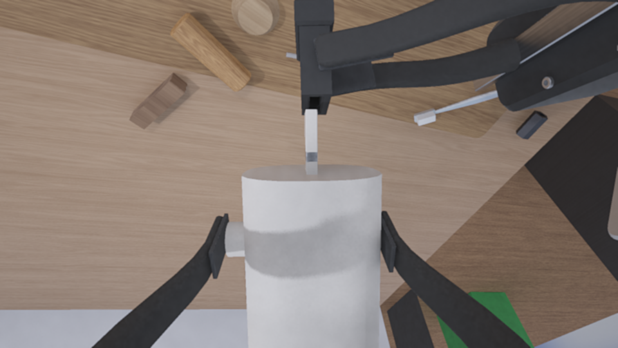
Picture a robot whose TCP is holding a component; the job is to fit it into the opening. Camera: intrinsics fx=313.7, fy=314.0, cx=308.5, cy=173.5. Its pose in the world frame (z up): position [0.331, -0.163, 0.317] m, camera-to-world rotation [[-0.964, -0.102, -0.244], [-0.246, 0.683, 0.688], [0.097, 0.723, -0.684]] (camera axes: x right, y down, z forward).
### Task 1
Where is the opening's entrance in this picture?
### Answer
(315, 106)

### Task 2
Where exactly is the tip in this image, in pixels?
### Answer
(310, 111)

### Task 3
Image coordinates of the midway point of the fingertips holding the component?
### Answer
(302, 222)

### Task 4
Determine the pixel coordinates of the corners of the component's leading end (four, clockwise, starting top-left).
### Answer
(305, 109), (316, 109), (314, 113), (304, 113)

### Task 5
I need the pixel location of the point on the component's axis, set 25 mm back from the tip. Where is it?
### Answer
(311, 177)

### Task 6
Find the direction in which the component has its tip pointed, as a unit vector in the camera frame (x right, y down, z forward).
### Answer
[-0.01, -0.99, -0.13]

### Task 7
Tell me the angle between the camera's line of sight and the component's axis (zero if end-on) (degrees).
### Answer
86.1

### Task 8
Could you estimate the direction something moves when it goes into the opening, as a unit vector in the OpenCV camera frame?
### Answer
[-0.03, -1.00, 0.06]

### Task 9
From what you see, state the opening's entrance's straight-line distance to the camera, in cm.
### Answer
12.1 cm

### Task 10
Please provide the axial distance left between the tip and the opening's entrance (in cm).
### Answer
0.2

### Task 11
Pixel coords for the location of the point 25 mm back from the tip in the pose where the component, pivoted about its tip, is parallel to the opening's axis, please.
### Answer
(312, 177)

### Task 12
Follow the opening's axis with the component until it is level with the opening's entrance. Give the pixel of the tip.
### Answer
(310, 106)

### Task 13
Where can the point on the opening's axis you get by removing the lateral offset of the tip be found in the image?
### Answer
(315, 111)

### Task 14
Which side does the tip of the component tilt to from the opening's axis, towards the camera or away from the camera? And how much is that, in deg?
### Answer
10.8 degrees towards

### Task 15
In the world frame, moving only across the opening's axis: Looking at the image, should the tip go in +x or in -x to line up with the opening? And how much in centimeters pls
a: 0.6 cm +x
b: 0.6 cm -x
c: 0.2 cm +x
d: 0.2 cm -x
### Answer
d

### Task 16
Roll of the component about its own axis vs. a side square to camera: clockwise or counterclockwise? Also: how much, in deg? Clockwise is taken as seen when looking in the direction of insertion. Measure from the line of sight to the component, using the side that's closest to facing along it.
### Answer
1.9 degrees clockwise

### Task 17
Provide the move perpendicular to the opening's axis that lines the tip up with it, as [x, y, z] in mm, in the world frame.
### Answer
[-1.8, -0.5, 0.2]

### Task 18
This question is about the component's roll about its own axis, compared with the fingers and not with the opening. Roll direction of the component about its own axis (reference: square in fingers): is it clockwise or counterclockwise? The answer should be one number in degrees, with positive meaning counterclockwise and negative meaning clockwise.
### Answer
0.1

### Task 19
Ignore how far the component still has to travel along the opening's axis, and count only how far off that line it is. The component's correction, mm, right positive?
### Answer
2 mm

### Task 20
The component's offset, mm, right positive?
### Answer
-2 mm

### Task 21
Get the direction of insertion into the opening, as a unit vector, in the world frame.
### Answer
[0.11, -0.63, -0.77]

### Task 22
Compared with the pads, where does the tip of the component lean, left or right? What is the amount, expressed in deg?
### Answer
0.7 degrees right

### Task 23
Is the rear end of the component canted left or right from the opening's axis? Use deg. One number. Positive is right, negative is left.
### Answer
-1.2

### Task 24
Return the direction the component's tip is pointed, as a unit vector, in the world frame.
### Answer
[0.14, -0.76, -0.63]
